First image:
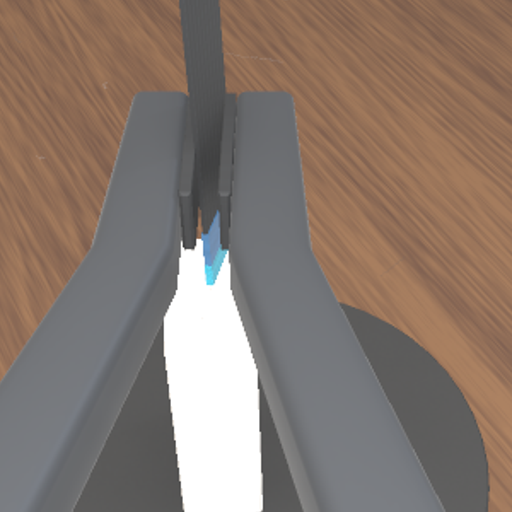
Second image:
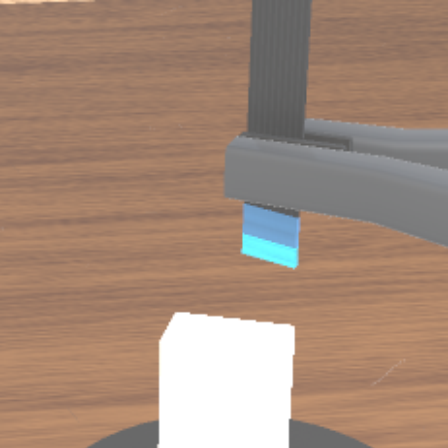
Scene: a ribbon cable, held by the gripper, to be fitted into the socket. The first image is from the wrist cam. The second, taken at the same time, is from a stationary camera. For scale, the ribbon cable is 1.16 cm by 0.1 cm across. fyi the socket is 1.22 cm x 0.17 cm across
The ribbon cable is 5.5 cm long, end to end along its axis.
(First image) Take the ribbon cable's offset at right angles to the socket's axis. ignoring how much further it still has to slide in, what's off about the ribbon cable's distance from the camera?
it's too close
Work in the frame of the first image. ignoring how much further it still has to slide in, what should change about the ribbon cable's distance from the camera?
make it farther
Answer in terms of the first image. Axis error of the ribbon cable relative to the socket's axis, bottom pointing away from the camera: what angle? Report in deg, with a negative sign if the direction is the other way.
0
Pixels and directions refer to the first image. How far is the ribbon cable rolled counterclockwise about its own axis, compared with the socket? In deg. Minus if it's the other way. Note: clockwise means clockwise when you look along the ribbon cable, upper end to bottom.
-21
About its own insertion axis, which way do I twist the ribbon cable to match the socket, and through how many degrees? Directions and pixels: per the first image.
Counterclockwise, through 21 degrees.
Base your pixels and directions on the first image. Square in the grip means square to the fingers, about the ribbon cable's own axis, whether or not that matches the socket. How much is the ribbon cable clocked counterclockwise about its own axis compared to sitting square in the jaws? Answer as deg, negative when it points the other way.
-15
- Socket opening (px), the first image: (206, 292)
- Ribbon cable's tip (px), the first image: (222, 255)
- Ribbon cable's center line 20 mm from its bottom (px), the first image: (213, 149)
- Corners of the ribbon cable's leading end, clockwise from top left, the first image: (230, 226), (237, 228), (213, 286), (206, 285)
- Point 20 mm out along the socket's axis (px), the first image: (198, 198)
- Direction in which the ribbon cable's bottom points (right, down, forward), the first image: [0.02, 0.77, 0.64]
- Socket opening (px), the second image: (228, 332)
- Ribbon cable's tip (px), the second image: (269, 259)
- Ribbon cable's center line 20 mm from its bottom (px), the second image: (274, 158)
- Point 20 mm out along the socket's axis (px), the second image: (231, 236)
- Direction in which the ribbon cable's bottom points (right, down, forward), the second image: [0.00, 0.85, 0.52]
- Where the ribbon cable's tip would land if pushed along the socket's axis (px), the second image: (265, 331)
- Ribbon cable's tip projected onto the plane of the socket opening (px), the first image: (226, 324)
